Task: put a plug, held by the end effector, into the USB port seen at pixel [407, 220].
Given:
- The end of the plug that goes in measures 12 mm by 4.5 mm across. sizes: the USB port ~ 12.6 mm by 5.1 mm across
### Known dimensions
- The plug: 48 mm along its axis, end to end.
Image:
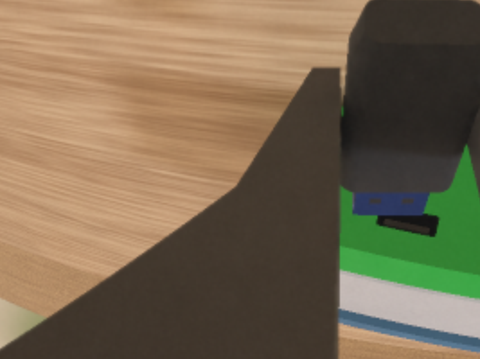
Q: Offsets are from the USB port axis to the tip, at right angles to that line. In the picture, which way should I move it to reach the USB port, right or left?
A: right
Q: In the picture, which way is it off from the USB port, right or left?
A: left
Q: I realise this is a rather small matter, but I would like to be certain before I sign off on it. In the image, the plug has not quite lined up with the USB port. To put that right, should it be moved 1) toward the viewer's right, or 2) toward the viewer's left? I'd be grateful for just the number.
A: 1
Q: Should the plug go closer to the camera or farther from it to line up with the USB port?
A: Farther
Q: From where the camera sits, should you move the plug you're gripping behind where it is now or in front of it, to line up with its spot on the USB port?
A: Behind
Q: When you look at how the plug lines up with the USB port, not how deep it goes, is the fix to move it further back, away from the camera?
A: Yes
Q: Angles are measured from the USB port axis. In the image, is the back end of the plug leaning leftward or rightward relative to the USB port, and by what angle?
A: Rightward, 2°
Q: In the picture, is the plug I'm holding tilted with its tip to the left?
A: Yes
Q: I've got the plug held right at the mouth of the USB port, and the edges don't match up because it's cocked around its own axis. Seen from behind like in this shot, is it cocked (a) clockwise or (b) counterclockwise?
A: b
